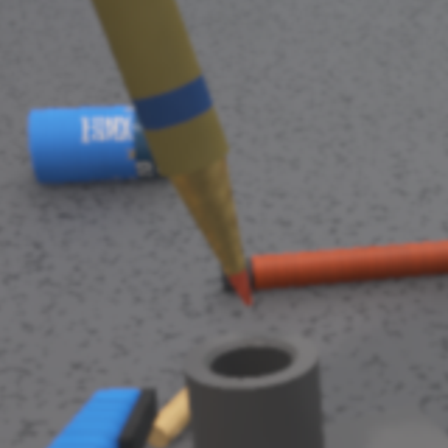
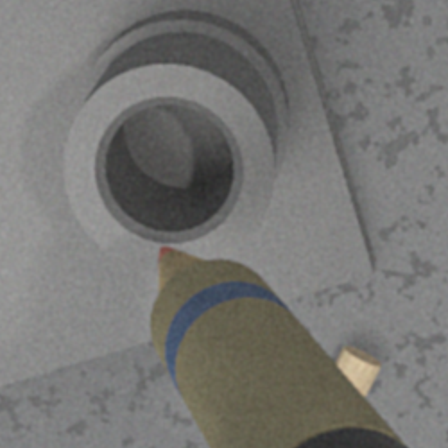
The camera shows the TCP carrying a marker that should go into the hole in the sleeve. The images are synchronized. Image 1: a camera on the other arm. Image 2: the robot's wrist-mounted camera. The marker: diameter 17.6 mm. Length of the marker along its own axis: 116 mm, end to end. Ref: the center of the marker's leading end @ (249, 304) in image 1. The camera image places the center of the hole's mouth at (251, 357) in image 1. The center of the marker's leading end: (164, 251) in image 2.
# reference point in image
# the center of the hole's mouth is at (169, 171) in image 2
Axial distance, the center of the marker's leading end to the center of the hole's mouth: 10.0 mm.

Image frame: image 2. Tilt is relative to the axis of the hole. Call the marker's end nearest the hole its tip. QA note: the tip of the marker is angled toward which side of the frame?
Left
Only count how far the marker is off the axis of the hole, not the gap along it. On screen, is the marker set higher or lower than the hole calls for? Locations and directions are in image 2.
lower
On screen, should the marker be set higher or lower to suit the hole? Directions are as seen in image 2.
higher
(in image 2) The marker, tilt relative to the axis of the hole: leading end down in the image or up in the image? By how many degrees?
down, 1°
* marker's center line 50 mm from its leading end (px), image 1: (178, 117)
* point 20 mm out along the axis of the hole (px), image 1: (243, 282)
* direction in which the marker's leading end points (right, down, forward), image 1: [0.28, 0.85, 0.45]
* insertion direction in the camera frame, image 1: [0.04, 0.90, 0.43]
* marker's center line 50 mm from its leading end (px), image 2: (231, 346)
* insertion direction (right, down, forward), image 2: [0.02, -0.38, 0.92]
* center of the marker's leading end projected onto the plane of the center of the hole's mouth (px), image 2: (169, 234)
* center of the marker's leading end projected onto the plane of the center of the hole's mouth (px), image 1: (252, 340)
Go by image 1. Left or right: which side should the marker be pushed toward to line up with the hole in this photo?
left
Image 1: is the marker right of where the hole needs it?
yes
